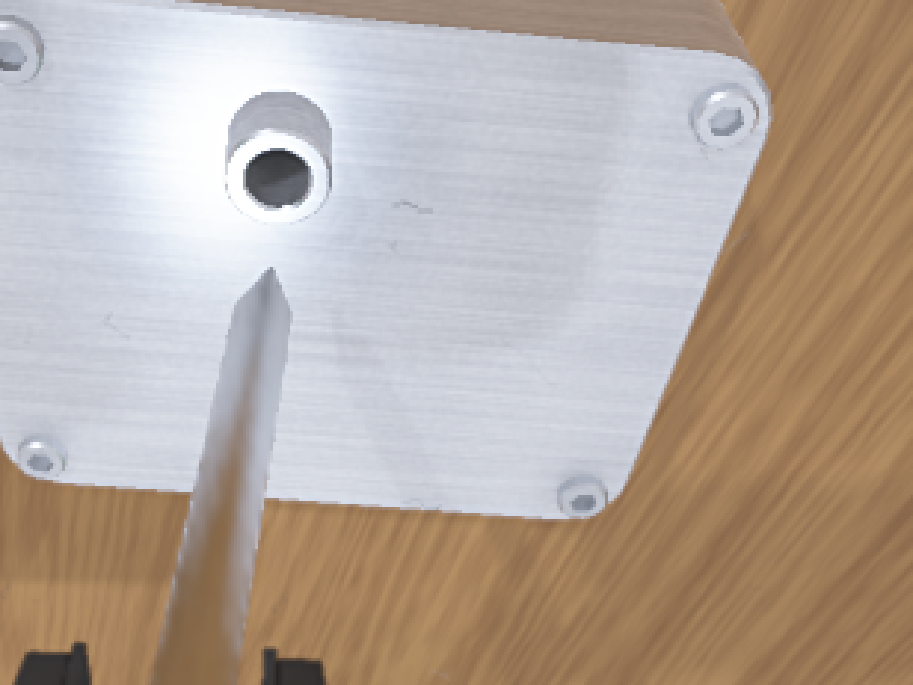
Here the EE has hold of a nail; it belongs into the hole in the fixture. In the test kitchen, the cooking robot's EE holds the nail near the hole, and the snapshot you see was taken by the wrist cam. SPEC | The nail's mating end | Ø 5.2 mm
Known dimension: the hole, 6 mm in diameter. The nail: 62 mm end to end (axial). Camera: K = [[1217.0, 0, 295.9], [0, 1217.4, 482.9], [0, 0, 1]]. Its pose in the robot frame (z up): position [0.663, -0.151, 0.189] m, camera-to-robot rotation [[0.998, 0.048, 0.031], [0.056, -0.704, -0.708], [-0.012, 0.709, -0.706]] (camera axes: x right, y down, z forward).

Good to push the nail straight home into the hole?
Not yet. Swing the nail's rear end 4° right and 5° to the far side, pivoting on its tip. Shift the nail 6.3 mm to the near side. Then slide it straight in.

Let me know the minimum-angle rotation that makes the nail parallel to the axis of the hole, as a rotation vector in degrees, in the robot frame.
[5, 4, 0]

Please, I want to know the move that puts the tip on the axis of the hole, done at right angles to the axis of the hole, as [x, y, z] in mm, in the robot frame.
[0.2, 6.3, 0.0]

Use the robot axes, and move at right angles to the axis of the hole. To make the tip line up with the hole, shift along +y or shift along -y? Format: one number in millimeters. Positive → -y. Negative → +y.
-6.3

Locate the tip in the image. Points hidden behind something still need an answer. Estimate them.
(270, 271)

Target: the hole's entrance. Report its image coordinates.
(277, 180)

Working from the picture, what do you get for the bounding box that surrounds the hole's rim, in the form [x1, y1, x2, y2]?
[245, 151, 310, 209]

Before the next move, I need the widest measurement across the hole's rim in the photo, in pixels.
65 px

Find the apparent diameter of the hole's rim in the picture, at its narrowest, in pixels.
57 px

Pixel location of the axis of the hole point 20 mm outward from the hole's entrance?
(272, 313)

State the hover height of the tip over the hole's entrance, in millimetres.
5.3 mm

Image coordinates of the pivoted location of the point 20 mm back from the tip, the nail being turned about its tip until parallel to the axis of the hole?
(264, 415)

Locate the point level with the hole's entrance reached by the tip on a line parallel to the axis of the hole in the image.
(272, 238)
